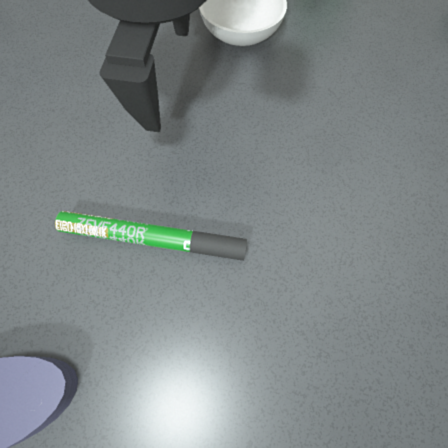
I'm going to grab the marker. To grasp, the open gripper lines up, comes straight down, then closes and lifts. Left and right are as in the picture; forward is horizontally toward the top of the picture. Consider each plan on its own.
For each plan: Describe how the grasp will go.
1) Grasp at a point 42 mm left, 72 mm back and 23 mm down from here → A finger hits the marker on the way in.
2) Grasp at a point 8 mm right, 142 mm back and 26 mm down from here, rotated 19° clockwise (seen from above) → It's held firmly, and lifts cleanly.
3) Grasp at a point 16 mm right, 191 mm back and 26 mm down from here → A finger hits the marker on the way in.
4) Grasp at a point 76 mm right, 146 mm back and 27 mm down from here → The fingers miss it, and close on air.
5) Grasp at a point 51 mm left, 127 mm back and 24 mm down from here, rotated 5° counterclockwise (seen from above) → It's held firmly, and lifts cleanly.
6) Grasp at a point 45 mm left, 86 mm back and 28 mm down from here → A finger catches its edge, and pushes it aside.
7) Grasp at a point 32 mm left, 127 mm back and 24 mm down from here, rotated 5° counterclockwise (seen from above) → It's held firmly, and lifts cleanly.
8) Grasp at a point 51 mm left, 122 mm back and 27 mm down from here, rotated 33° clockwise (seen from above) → A finger catches its edge, and pushes it aside.
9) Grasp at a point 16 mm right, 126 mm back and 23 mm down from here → It's held firmly, and lifts cleanly.
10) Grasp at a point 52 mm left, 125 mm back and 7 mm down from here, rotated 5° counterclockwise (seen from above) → The fingers miss it, and close on air.
